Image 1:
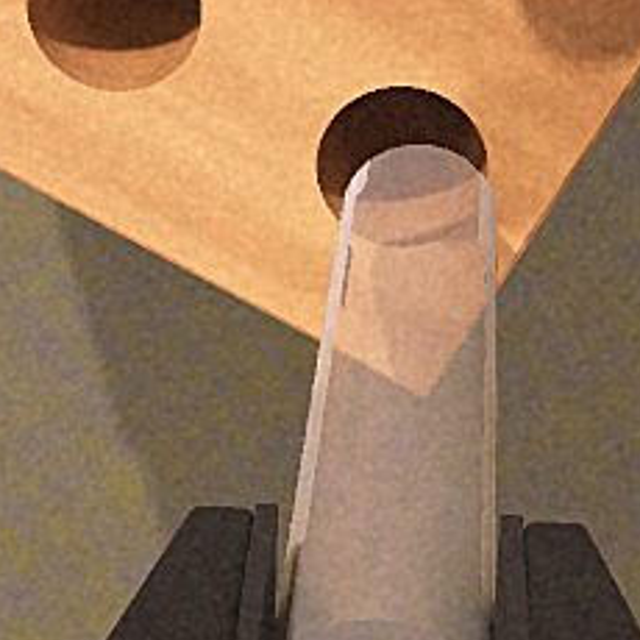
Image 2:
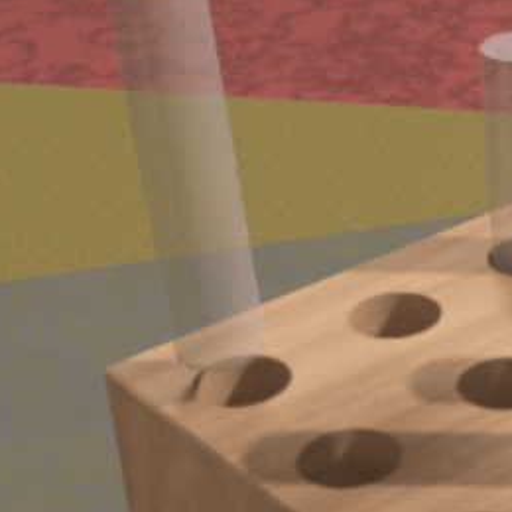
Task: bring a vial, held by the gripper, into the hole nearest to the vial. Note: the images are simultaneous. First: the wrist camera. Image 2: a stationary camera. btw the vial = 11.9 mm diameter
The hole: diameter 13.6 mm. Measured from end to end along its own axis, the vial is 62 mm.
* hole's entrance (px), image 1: [401, 167]
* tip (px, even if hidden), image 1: [420, 210]
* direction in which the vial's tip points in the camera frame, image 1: [0.05, -0.42, 0.91]
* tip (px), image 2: [221, 352]
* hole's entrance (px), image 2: [241, 380]
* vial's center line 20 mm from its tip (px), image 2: [196, 217]
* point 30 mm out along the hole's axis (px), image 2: [213, 182]
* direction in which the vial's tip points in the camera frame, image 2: [0.07, 0.89, 0.44]
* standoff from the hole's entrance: 5.1 mm
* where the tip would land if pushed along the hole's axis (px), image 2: [226, 384]
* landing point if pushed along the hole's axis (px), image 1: [421, 186]

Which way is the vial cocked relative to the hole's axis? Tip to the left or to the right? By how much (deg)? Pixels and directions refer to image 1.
1° right

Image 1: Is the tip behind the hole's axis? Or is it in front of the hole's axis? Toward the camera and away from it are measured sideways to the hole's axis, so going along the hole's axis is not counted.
behind

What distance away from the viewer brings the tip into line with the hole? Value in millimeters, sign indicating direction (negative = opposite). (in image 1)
-1.5

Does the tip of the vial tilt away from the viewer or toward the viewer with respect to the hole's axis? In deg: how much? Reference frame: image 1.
3° toward

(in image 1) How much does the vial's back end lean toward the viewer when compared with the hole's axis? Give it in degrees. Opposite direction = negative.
-3

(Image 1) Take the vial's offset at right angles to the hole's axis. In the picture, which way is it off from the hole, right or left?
right

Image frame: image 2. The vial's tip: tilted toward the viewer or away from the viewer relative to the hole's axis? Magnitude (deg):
2° toward

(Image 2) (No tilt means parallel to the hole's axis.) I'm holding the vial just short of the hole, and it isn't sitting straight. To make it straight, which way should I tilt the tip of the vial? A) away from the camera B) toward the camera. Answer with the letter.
A
